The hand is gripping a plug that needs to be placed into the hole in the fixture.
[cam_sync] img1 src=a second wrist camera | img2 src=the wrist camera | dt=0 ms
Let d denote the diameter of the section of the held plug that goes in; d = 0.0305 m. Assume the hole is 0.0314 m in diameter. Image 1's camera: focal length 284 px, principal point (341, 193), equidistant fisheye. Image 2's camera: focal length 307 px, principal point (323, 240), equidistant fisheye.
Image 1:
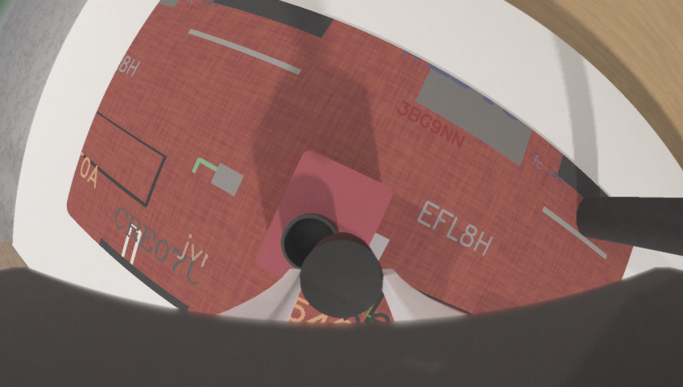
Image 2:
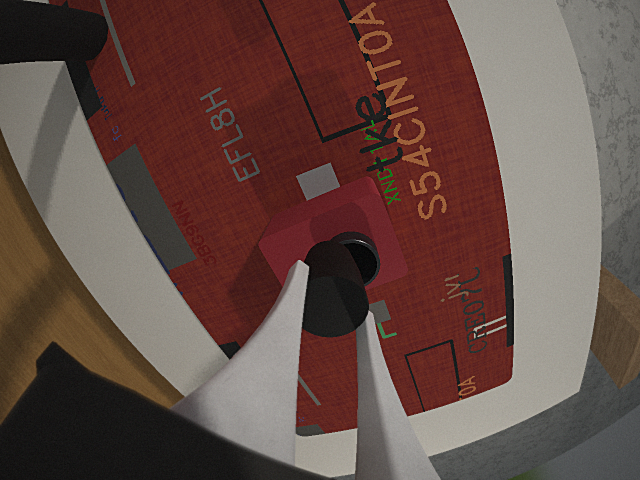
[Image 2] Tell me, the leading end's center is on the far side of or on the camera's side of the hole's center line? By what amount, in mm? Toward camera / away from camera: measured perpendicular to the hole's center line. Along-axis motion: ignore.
Camera's side, 15.0 mm
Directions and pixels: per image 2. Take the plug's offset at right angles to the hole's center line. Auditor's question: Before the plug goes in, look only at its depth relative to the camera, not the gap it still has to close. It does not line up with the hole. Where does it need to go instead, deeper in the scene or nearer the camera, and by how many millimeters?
Deeper in the scene, 15.0 mm
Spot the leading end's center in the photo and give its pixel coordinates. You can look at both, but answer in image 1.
(342, 255)
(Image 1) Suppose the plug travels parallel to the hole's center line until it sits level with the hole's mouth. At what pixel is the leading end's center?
(342, 247)
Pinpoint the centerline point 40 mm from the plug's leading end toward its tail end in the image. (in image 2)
(330, 307)
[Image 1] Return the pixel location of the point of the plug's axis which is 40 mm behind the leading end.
(341, 280)
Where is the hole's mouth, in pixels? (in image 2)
(351, 266)
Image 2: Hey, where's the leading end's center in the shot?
(328, 261)
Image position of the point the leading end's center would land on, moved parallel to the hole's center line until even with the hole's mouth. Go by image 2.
(329, 244)
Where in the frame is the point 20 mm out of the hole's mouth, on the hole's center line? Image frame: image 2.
(353, 284)
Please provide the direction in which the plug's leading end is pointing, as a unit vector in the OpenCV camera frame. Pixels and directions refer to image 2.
[0.00, -0.42, 0.91]
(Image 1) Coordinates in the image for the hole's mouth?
(309, 244)
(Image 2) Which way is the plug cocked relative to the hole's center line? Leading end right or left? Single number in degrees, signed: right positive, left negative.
-2
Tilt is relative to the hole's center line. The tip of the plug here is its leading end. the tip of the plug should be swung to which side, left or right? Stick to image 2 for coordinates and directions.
right
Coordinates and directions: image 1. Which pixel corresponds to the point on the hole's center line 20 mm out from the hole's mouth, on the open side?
(305, 251)
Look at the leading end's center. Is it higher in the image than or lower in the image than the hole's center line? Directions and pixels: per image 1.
Lower
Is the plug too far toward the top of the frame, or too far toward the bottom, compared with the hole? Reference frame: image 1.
Too far toward the bottom
